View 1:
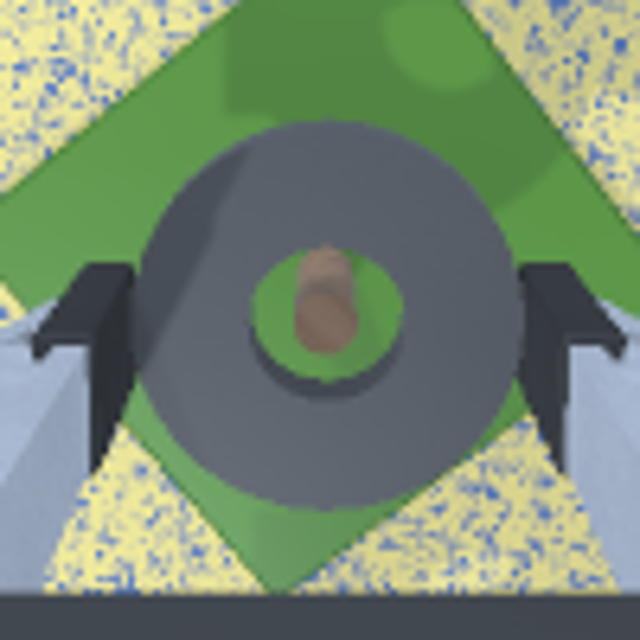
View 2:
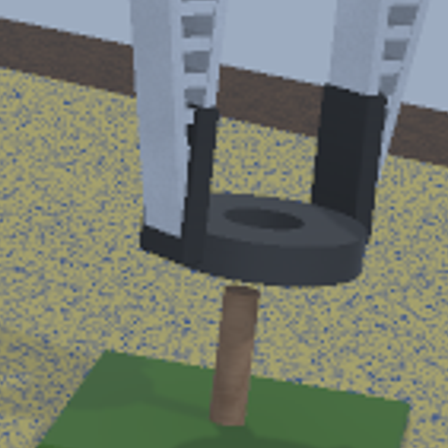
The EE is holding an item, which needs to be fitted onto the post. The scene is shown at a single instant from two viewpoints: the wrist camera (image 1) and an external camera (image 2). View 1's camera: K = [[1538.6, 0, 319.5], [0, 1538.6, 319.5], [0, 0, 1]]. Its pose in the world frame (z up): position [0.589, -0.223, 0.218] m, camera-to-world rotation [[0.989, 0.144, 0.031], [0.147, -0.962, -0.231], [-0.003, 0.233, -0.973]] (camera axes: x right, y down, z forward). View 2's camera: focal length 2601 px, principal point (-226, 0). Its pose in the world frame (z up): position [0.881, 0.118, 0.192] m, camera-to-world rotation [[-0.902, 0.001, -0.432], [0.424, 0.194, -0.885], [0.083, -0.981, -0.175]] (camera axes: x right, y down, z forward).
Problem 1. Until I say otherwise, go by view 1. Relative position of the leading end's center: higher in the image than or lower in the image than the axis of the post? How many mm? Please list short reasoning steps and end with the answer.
Leading end at (326, 307), post at (325, 324)
Gap along the axis ≈ 7.1 mm
Pushed straight on, it lands at (326, 291)
Its miss has a component of 32.4 px up in the image
Scale that way ≈ 9.39 px/mm
Offset = 32.4 / 9.39 = 3.5 mm
So: higher, 3.5 mm

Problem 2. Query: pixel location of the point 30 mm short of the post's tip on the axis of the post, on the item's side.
(325, 407)

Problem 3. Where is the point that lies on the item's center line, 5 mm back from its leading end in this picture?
(327, 319)

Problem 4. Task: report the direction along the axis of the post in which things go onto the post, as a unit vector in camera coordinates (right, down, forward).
[0.00, -0.23, 0.97]

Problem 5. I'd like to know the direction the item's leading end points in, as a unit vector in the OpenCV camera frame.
[0.00, -0.24, 0.97]

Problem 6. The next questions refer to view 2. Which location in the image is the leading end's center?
(259, 258)

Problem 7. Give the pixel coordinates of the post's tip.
(242, 290)

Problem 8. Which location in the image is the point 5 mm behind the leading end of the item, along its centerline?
(262, 232)

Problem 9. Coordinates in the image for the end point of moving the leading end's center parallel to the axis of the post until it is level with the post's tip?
(254, 295)
